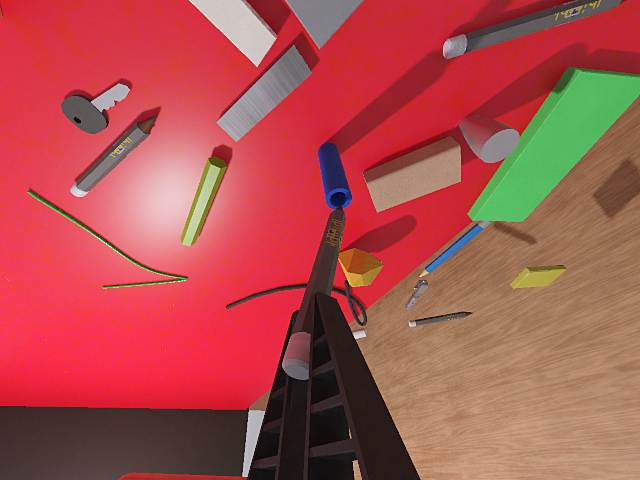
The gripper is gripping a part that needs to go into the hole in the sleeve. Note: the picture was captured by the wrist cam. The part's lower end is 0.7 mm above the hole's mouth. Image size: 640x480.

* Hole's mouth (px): (338, 199)
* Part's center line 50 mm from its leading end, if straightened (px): (356, 272)
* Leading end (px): (340, 205)
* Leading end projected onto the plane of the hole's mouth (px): (340, 205)

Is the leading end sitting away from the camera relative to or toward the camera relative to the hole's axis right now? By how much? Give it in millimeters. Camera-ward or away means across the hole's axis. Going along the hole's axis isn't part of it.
Away, 4 mm

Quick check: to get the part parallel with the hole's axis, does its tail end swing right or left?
Right

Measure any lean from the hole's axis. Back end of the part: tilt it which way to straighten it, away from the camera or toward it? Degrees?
Away from the camera, 14.2°

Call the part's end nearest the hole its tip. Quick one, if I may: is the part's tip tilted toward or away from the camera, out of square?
Away
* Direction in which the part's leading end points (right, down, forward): [0.21, -0.56, 0.80]
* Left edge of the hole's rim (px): (330, 201)
